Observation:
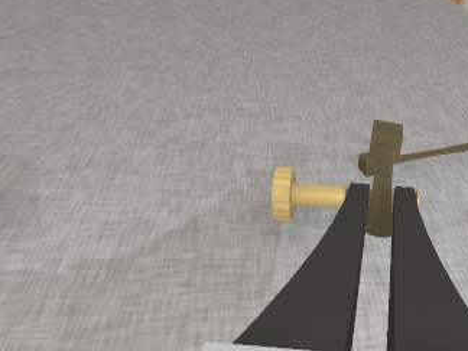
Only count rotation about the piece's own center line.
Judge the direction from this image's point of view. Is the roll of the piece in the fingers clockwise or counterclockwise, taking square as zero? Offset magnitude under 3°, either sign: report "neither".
Clockwise
